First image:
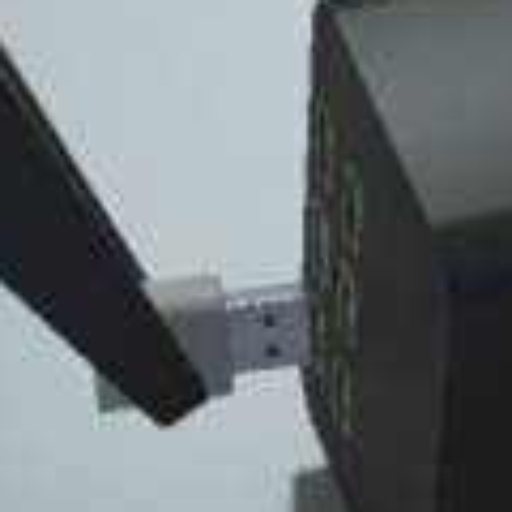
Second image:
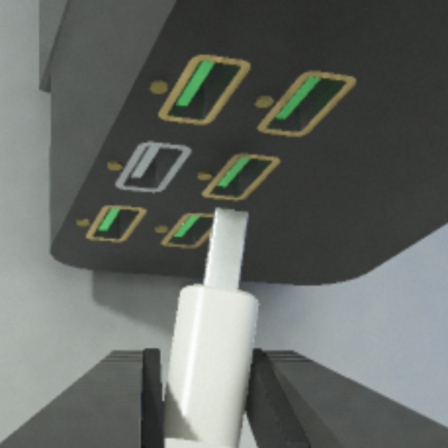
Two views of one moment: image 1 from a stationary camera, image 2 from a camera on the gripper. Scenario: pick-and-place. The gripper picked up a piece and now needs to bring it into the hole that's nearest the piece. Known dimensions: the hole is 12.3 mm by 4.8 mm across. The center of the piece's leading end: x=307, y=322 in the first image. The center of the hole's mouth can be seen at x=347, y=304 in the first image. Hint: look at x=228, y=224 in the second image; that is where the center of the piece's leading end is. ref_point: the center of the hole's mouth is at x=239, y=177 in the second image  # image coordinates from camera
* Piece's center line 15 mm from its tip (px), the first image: x=207, y=336
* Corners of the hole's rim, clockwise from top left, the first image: x=343, y=264, x=354, y=287, x=351, y=344, x=340, y=320
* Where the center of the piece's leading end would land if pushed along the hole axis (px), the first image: x=345, y=314
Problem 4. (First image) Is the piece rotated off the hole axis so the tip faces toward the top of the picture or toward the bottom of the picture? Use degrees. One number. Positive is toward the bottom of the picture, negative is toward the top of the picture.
5
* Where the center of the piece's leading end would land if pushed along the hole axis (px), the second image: x=226, y=186
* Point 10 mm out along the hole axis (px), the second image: x=243, y=245
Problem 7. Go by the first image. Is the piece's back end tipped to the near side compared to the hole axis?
No
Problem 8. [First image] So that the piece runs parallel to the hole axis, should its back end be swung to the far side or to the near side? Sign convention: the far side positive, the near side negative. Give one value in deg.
-9
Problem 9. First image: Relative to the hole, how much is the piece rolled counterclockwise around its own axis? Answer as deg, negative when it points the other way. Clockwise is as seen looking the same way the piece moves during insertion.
16
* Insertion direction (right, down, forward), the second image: [-0.02, -0.97, 0.22]
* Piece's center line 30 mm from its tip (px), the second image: x=198, y=433
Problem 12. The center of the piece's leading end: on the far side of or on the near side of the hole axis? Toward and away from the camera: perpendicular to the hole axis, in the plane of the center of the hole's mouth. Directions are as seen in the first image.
Far side
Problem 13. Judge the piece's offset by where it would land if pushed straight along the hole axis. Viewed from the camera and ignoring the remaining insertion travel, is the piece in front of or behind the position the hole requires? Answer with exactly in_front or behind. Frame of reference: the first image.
behind
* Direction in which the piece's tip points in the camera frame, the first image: [0.99, -0.14, 0.01]
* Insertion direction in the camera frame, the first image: [0.96, -0.22, 0.16]
